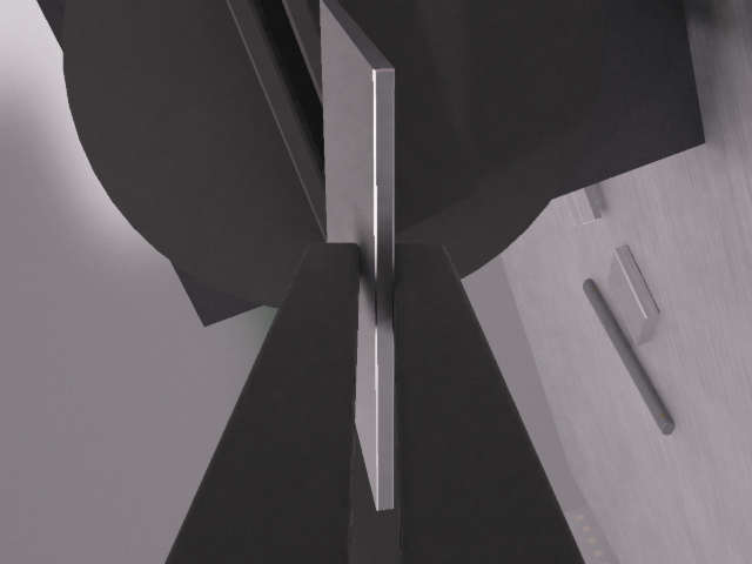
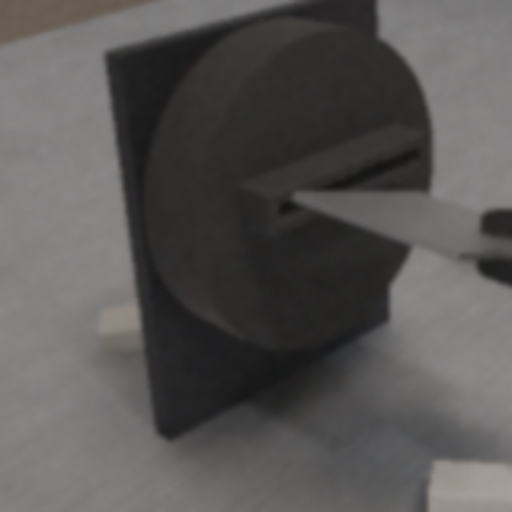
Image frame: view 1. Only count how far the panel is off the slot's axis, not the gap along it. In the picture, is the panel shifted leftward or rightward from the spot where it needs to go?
It's shifted rightward.

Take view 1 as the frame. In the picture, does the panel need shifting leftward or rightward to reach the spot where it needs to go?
It needs shifting leftward.

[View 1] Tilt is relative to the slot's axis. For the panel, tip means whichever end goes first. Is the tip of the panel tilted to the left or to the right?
The tip is tilted to the left.

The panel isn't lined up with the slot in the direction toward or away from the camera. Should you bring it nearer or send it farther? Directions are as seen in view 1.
Nearer

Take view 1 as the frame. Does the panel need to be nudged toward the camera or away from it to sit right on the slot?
Toward it

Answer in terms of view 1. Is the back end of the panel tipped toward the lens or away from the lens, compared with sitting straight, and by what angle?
Toward the lens, 2°

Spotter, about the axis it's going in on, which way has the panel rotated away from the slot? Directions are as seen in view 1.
Clockwise

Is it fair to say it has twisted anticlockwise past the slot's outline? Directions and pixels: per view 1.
No
